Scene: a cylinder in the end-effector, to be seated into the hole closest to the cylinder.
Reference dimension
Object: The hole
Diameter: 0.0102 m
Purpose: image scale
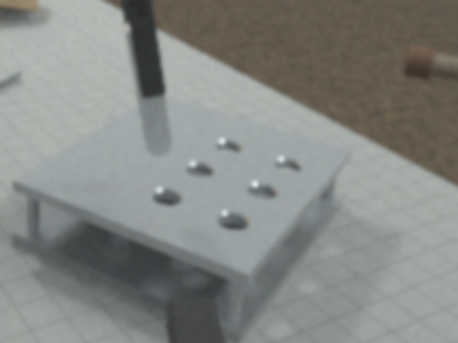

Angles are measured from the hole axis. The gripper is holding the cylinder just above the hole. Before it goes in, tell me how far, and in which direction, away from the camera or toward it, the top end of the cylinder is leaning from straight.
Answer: 24 degrees, toward the camera

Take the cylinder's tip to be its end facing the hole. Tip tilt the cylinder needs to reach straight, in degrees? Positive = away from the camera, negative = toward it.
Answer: -24°

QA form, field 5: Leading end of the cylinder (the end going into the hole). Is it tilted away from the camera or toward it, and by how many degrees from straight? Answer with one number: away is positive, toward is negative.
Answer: 24°

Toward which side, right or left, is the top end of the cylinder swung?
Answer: left

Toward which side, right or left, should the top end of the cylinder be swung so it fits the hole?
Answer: right

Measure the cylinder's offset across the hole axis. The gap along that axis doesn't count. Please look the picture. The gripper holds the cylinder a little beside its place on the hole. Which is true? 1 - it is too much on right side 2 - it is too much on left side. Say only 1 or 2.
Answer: 2

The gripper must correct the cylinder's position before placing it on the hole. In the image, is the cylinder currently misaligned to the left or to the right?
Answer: To the left

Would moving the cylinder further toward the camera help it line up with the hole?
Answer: No

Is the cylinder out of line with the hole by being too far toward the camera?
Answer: Yes
